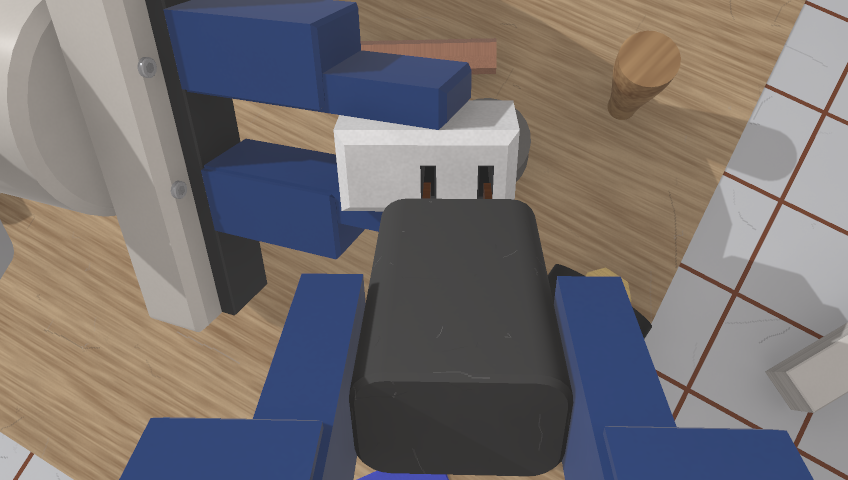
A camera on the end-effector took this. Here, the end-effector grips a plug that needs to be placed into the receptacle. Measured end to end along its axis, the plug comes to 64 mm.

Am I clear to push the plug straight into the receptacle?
Yes. It's lined up and straight, so guide it straight in.
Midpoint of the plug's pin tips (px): (457, 194)
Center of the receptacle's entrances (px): (456, 182)
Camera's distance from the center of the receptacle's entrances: 14.2 cm
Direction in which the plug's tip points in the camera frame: [0.04, -0.55, 0.84]
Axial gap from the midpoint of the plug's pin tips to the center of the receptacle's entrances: 5.7 mm
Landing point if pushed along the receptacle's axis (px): (456, 182)
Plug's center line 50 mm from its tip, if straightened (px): (458, 358)
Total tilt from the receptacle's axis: 0°
